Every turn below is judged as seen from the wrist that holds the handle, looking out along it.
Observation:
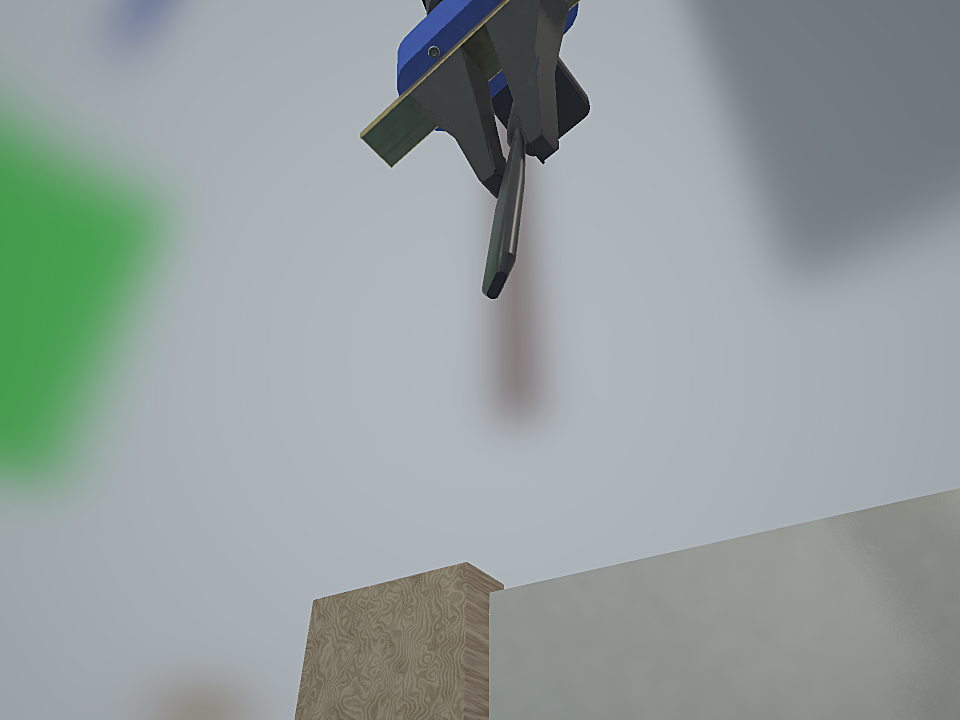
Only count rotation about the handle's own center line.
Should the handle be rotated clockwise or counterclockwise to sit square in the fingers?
Counterclockwise

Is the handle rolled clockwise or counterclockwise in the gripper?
Clockwise
